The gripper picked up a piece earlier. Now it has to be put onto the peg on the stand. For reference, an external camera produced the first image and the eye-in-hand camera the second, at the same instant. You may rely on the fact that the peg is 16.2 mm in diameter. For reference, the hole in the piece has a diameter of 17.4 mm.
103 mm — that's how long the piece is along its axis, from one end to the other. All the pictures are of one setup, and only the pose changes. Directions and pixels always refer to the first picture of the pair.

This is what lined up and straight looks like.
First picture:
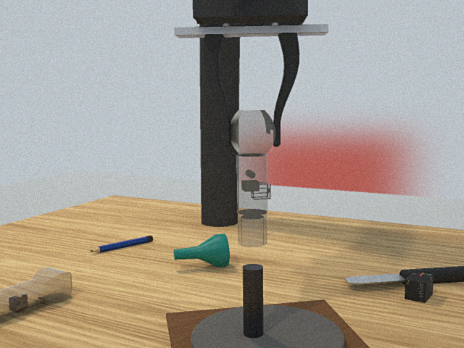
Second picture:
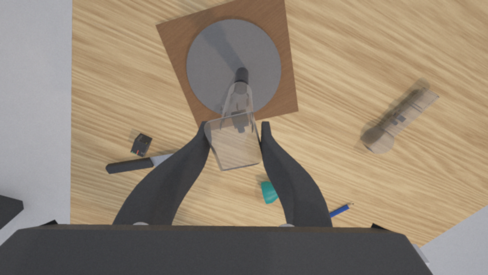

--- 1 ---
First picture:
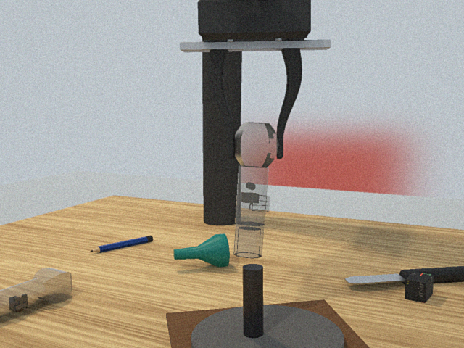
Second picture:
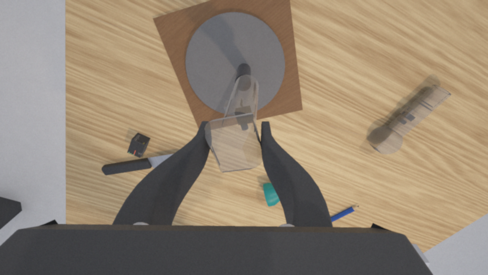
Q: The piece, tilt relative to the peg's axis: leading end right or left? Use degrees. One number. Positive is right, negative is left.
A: -4.3
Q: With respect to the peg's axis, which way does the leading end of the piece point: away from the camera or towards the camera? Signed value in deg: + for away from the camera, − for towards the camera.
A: -5.5
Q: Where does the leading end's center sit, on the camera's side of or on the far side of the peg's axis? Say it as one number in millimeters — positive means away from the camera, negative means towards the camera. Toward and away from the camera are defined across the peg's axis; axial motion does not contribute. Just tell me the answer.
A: 0
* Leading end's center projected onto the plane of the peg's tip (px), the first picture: (247, 266)
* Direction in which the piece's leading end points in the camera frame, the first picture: [-0.06, 1.00, 0.06]

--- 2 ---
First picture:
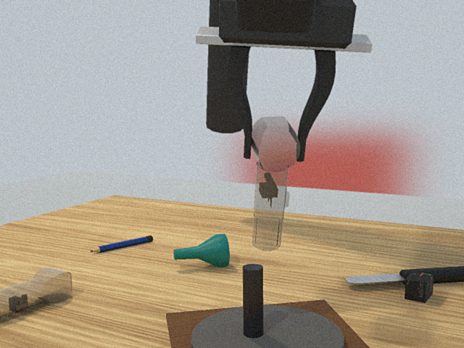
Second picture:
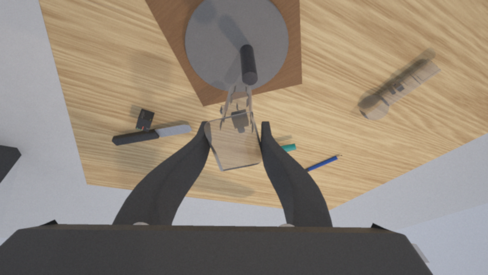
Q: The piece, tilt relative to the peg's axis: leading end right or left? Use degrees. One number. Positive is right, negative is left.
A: -3.7
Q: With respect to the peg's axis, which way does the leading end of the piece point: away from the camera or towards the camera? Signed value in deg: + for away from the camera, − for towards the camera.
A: 19.8
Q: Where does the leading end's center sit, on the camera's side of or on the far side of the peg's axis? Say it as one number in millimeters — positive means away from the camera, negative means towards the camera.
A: 3
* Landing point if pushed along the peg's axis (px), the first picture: (266, 265)
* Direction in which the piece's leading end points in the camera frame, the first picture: [-0.04, 0.88, 0.48]

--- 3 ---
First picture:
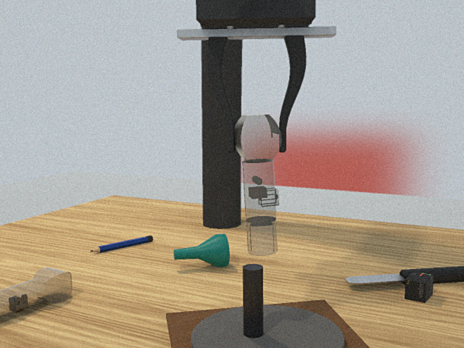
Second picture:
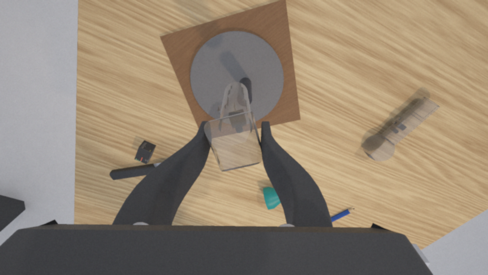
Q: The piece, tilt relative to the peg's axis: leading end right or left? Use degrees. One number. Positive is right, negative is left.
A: 2.6
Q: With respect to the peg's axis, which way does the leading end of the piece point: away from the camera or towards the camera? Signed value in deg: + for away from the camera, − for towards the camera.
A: 0.3
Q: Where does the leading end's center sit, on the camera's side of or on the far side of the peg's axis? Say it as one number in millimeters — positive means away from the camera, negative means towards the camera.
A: -12
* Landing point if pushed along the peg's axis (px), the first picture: (262, 272)
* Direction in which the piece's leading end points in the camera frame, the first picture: [0.06, 0.99, 0.16]

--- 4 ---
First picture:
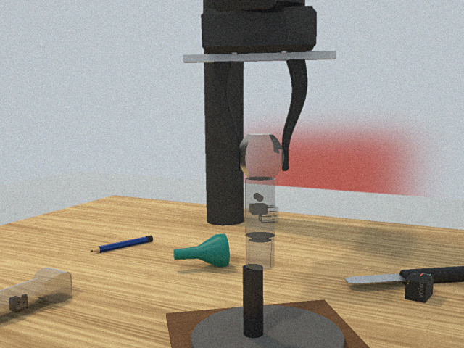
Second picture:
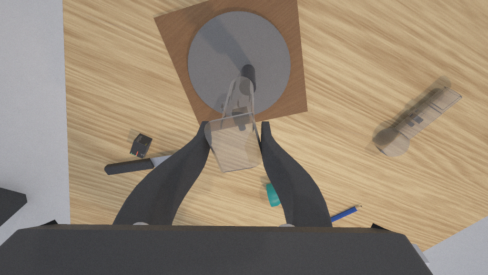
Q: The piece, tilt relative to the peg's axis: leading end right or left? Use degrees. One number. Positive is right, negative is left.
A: -0.5
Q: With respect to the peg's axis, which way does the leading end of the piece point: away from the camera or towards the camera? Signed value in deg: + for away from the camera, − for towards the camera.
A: -2.0
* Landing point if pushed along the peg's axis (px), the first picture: (260, 266)
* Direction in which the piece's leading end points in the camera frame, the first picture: [0.00, 0.99, 0.12]
